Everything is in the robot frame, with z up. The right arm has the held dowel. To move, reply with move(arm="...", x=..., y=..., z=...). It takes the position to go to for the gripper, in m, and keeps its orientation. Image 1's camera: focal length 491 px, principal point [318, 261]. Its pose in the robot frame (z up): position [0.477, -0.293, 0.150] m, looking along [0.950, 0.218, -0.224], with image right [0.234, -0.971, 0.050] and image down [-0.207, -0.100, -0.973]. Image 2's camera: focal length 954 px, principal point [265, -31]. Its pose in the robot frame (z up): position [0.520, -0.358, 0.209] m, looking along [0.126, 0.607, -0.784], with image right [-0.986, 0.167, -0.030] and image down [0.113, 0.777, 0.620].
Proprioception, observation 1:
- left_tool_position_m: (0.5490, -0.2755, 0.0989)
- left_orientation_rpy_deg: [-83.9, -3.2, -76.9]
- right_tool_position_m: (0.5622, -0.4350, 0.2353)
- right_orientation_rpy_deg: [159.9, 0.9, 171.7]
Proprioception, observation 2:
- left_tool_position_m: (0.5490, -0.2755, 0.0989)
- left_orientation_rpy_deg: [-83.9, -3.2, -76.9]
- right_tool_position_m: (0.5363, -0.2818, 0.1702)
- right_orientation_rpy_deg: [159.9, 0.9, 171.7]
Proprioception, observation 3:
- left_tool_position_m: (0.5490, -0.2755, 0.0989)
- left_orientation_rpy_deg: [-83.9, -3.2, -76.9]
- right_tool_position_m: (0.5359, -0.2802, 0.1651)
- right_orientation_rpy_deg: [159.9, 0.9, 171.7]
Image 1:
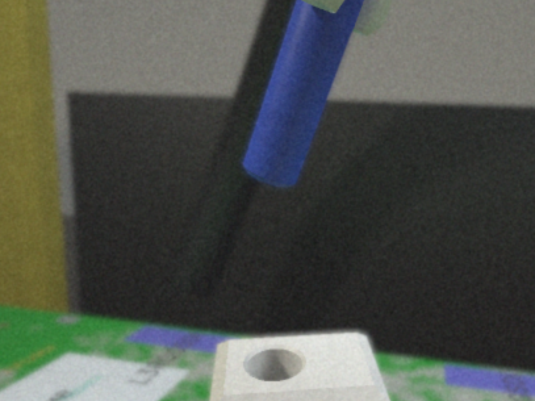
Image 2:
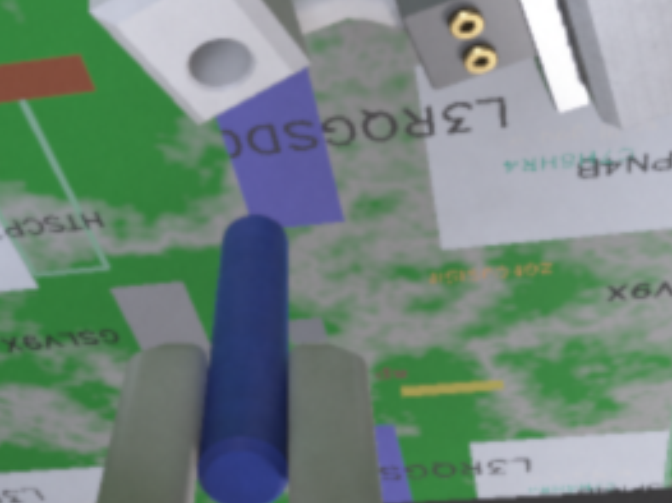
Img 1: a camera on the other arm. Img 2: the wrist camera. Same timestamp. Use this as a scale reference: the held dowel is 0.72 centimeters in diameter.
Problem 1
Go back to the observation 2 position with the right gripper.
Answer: move(arm="right", x=0.5363, y=-0.2818, z=0.1702)
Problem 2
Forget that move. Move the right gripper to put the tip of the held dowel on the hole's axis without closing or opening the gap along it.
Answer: move(arm="right", x=0.5361, y=-0.2801, z=0.1651)
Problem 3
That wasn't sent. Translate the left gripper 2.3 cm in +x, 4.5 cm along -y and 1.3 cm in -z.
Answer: move(arm="left", x=0.5720, y=-0.3205, z=0.0859)
